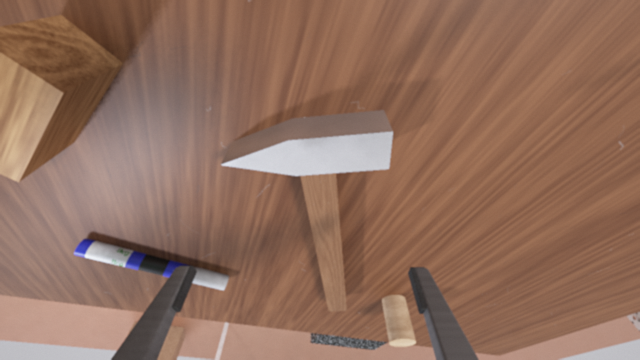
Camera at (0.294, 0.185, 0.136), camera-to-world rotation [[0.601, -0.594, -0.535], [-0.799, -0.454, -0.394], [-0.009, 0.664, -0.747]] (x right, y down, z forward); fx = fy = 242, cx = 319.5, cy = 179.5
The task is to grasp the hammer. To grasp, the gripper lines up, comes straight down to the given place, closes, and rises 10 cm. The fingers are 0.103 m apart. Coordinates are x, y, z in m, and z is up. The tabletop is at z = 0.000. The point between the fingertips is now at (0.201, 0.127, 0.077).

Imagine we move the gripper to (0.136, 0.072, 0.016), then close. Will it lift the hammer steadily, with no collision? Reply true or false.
false

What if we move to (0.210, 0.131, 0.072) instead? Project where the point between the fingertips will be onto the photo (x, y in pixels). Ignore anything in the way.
(305, 246)

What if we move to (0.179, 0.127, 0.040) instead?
(287, 227)

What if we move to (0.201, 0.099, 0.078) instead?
(345, 286)

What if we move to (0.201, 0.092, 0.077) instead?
(354, 288)

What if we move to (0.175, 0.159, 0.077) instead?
(215, 268)

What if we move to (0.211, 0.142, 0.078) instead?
(285, 249)

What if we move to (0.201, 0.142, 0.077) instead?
(273, 258)
